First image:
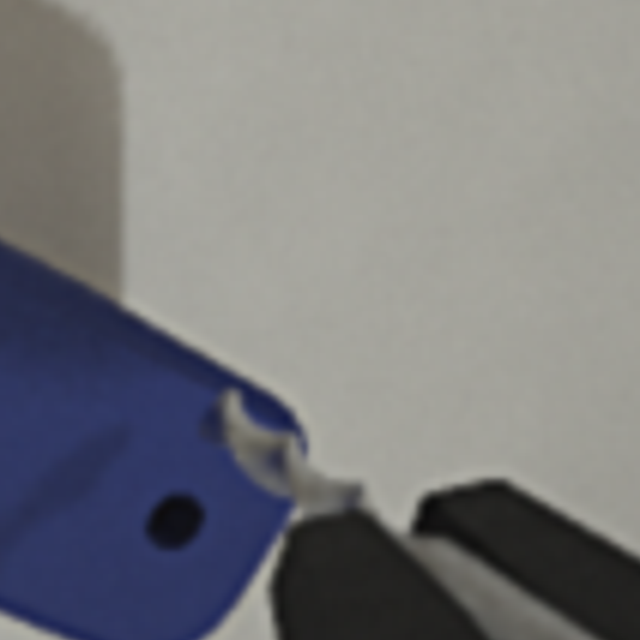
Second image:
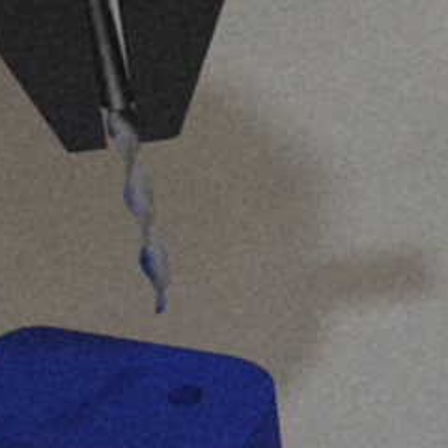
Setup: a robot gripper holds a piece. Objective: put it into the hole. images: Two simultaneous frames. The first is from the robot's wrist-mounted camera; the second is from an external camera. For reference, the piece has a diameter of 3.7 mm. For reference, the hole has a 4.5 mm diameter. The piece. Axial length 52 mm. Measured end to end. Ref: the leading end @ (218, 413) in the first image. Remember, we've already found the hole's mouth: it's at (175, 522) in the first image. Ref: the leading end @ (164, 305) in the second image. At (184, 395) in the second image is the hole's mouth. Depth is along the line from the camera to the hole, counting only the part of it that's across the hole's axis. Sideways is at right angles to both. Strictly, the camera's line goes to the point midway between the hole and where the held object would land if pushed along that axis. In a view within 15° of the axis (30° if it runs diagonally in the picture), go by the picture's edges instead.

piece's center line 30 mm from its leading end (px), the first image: (441, 582)
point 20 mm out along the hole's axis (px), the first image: (307, 631)
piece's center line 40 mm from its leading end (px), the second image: (96, 14)
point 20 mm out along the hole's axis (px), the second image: (163, 259)
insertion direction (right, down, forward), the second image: [0.04, 0.81, 0.59]
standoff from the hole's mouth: 6.9 mm
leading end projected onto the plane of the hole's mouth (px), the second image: (171, 349)
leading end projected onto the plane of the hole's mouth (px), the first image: (175, 386)
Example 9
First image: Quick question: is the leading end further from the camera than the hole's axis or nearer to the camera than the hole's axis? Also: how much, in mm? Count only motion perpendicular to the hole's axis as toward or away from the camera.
nearer, 7.1 mm
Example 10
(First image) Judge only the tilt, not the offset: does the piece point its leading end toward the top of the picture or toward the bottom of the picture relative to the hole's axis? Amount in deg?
up, 2 degrees
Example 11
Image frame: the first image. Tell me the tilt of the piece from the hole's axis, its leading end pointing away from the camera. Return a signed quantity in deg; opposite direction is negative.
3
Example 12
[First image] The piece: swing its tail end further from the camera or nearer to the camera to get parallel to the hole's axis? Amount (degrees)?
further, 3 degrees
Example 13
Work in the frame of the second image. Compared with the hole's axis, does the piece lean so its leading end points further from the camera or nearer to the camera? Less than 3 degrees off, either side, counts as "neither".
neither
